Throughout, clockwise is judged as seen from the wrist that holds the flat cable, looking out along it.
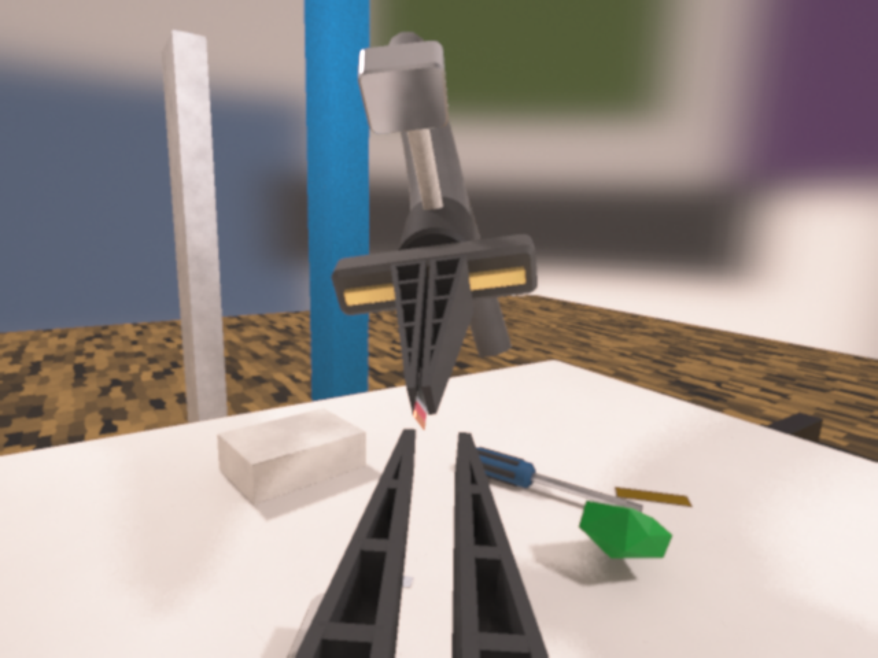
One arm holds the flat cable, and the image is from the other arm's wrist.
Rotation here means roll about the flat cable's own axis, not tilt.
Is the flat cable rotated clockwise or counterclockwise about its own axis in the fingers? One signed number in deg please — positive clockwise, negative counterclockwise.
20
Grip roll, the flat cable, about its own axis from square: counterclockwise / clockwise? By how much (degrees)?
20 degrees clockwise
